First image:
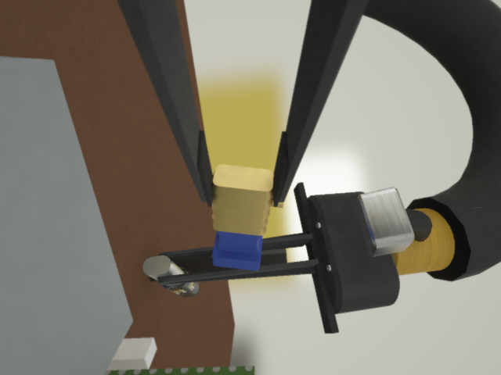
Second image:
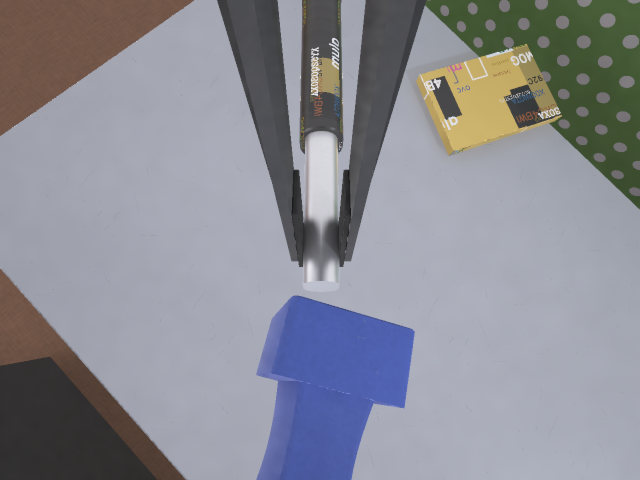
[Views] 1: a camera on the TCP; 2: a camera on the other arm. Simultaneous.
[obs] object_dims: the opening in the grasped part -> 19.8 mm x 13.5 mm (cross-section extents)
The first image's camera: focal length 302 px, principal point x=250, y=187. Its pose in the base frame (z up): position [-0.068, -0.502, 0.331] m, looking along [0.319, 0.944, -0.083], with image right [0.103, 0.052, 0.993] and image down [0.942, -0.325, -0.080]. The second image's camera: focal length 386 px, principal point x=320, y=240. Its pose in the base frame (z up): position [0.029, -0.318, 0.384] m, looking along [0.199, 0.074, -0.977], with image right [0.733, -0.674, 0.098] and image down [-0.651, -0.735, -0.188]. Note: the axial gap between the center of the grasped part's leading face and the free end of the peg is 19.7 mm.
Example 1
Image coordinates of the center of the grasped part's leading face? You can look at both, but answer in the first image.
x=237, y=252
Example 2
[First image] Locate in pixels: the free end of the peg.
x=156, y=265
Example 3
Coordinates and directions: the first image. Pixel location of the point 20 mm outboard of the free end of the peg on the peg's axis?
x=148, y=259
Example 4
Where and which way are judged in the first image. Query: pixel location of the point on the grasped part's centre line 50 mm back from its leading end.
x=241, y=209
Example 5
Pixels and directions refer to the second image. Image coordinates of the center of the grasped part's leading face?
x=334, y=323
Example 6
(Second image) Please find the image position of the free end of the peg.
x=321, y=286
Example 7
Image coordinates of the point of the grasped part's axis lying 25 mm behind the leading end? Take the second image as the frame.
x=304, y=456
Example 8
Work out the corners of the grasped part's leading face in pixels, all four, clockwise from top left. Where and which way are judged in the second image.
x=293, y=293, x=418, y=330, x=361, y=344, x=271, y=318
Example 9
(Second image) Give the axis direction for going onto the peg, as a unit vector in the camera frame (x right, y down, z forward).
[0.00, -0.95, 0.32]
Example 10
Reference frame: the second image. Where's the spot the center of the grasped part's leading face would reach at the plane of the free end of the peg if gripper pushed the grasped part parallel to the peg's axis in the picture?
x=333, y=234
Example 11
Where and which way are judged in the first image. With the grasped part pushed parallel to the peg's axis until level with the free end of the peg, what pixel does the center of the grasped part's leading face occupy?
x=238, y=258
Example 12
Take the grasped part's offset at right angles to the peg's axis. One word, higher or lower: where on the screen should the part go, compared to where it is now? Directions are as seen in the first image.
lower
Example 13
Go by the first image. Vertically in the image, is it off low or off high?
High
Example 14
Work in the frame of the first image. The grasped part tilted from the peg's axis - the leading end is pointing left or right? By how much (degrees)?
Left, 3°
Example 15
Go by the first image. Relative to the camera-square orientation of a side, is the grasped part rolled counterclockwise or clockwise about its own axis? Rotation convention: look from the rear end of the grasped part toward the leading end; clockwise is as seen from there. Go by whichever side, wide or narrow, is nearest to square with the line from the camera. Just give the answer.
Clockwise
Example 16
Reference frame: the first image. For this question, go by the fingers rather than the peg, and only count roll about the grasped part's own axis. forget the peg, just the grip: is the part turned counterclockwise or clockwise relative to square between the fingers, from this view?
clockwise
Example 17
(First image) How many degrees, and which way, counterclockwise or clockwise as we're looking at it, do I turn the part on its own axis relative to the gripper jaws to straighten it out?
6 degrees counterclockwise
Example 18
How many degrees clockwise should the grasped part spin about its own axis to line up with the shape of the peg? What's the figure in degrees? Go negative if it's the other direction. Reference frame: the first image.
-14
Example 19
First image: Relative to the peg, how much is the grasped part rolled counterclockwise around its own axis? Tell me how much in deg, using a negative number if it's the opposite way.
-14
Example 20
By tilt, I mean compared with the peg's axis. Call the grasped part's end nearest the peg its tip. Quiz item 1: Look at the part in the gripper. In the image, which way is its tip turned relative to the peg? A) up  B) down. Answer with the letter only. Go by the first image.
B
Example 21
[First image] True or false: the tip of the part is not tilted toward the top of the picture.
True
